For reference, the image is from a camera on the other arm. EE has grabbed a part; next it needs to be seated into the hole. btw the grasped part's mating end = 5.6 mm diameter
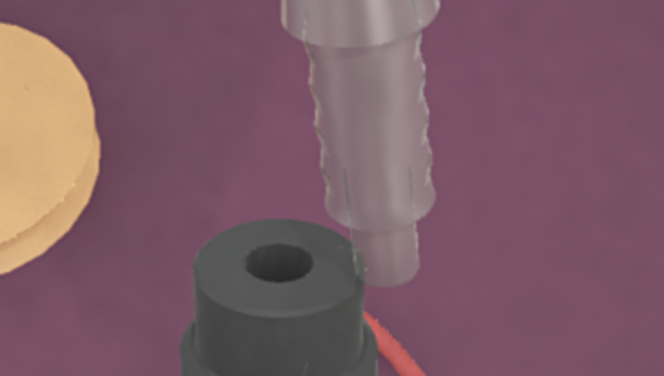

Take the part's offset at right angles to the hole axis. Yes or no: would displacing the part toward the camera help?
No

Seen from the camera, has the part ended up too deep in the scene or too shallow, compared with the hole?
Too shallow

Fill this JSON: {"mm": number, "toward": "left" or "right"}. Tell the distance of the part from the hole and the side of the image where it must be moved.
{"mm": 9.7, "toward": "left"}

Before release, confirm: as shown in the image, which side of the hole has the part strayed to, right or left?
Right

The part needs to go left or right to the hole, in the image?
Left

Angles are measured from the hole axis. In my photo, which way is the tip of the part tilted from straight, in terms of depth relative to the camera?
Away from the camera

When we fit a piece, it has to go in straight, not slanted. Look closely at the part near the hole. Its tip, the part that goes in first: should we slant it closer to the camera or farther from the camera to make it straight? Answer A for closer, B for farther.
A

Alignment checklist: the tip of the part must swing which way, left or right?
left

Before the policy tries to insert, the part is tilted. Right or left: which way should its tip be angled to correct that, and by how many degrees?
Left, 7 degrees
